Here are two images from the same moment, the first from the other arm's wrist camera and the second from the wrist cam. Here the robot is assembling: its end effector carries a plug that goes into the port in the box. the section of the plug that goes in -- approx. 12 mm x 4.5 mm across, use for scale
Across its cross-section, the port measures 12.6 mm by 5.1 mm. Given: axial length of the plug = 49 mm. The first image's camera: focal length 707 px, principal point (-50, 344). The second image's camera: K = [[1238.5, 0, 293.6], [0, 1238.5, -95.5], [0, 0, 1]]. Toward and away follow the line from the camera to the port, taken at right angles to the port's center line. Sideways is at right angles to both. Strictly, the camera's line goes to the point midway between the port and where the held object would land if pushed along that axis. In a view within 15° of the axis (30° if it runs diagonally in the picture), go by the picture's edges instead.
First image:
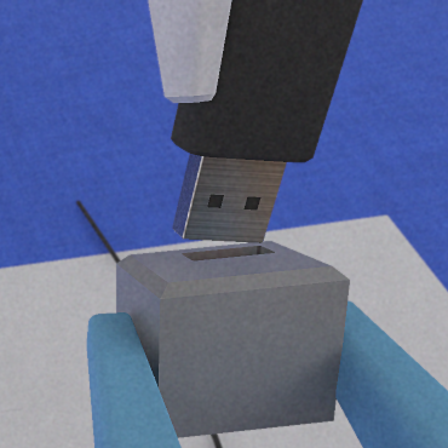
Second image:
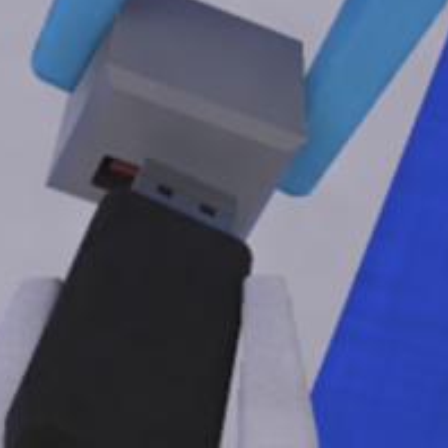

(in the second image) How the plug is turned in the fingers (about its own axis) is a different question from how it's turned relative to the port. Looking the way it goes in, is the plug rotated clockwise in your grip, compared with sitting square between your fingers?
Yes

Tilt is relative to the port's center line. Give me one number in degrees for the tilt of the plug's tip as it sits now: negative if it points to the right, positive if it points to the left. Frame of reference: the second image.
-6°

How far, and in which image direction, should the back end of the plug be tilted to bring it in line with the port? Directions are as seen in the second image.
6° to the right

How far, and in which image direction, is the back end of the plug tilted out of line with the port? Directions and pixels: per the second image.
6° to the left

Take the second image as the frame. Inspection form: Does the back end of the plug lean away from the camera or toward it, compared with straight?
The back end leans 11° toward the camera.

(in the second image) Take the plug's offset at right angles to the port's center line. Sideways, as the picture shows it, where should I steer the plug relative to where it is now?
Further left

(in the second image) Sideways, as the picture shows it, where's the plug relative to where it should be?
Too far right

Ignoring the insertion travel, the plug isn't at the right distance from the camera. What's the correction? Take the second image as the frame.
Move it farther from the camera.
